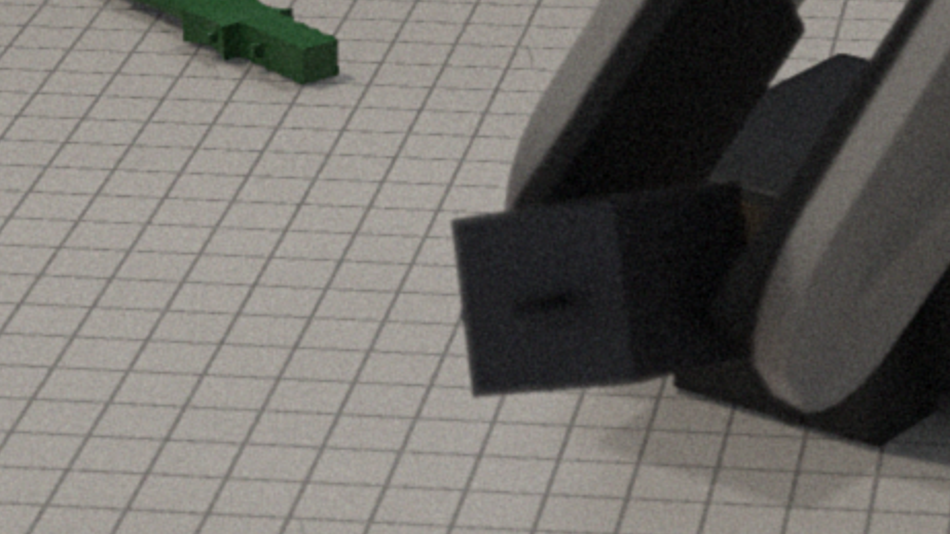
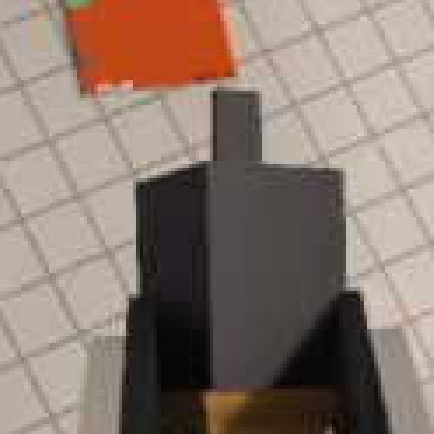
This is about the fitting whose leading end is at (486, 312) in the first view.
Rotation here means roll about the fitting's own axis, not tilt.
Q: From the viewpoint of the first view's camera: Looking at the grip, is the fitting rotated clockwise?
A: No
